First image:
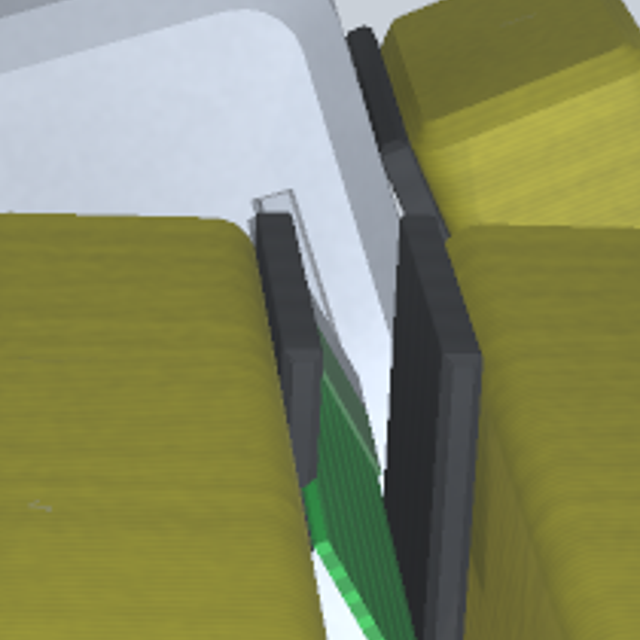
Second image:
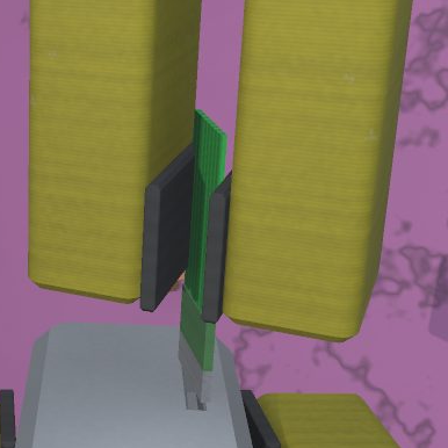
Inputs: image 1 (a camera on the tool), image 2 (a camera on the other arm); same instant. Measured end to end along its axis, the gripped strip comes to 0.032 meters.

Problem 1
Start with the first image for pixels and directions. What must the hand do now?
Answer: Twist the gripped strip 11° clockwise, as seen from its rear end. Then push it straight in.

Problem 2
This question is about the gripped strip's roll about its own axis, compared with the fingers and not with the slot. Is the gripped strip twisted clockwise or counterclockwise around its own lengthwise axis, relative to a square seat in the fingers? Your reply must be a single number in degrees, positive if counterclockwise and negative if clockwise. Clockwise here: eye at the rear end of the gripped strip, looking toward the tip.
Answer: 29
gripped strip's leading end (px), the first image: [303, 298]
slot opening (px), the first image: [303, 295]
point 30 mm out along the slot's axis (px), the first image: [363, 604]
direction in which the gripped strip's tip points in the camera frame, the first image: [0.06, -0.28, 0.96]
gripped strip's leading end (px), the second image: [193, 379]
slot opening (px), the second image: [193, 385]
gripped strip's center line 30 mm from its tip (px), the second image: [209, 135]
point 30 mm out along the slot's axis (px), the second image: [206, 140]
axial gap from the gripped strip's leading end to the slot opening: 0.7 mm
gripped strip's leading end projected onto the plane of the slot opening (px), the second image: [193, 384]
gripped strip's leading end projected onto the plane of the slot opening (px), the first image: [302, 292]

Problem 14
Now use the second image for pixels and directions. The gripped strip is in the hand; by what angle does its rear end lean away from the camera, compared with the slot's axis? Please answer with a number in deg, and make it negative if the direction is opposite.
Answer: -1
